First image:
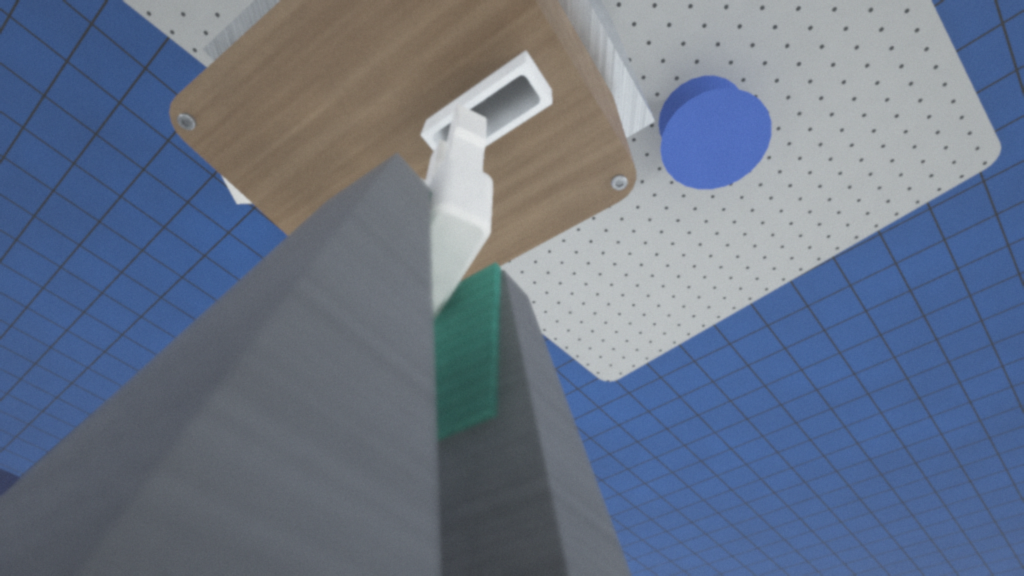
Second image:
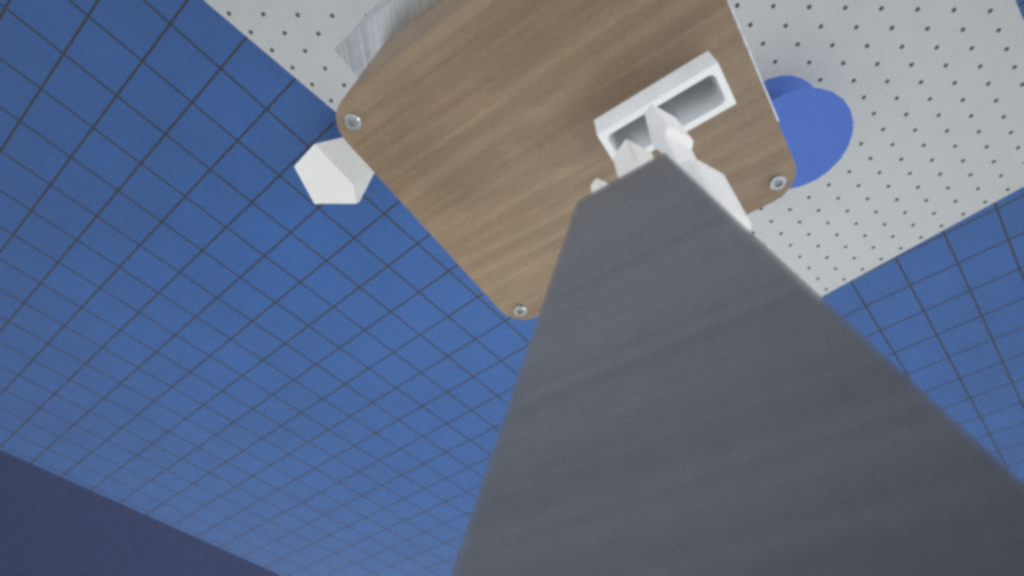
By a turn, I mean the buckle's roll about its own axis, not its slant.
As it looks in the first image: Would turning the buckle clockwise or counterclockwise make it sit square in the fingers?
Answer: Clockwise
